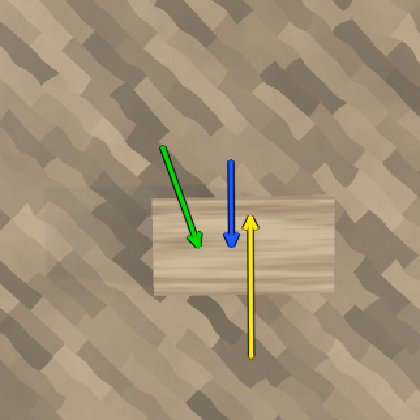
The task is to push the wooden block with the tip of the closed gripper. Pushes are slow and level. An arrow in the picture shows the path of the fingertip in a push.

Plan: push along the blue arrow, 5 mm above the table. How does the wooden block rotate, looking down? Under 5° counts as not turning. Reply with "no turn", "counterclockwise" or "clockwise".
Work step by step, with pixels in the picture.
The push goes from (230, 161) to (231, 244).
In the picture, it goes mostly down.
The center of mass is at (236, 246). Projected to the push's height, it's at (231, 247).
The push's line passes through the center of mass.
Pushing down, through the center of mass, slides it with almost no turn.
Answer: no turn
